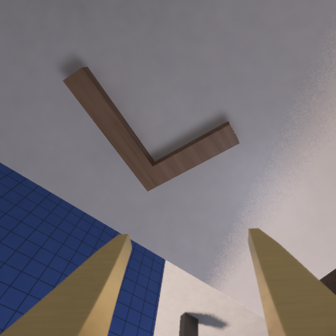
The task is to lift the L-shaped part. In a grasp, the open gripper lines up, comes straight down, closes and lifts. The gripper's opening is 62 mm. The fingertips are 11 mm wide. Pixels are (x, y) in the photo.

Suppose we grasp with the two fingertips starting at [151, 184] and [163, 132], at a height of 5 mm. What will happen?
A finger hits the L-shaped part on the way in.
